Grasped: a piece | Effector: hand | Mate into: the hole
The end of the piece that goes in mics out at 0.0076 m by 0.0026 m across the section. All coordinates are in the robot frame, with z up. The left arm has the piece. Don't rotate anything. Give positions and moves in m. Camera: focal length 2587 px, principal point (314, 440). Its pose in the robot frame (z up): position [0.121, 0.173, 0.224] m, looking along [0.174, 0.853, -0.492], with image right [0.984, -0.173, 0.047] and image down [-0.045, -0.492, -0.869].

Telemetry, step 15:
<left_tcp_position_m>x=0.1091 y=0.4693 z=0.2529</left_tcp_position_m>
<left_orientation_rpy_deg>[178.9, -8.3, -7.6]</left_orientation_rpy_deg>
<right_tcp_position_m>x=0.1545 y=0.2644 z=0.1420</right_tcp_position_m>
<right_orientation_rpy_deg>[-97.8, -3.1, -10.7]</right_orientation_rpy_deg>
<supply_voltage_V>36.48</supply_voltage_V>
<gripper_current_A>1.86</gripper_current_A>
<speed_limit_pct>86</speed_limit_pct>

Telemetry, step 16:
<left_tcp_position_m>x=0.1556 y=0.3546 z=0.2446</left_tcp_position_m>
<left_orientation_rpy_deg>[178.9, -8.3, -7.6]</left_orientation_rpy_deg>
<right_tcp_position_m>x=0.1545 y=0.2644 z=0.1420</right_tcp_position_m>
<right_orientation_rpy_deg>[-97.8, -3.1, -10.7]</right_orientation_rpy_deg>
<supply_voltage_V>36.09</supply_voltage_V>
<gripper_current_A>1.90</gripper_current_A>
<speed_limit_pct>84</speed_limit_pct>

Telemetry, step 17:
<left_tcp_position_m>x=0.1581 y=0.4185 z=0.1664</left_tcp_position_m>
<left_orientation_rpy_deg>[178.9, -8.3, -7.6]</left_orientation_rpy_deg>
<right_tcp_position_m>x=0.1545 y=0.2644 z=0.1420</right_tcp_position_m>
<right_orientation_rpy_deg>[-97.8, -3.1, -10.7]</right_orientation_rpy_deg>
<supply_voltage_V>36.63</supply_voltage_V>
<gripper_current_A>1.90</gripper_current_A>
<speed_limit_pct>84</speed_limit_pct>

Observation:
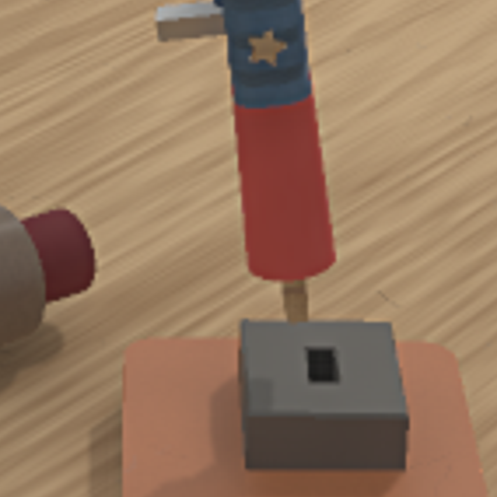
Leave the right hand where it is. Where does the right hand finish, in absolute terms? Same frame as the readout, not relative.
x=0.1545 y=0.2644 z=0.1420

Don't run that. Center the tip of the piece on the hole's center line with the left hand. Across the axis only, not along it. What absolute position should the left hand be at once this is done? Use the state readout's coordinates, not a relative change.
x=0.1611 y=0.4184 z=0.1664
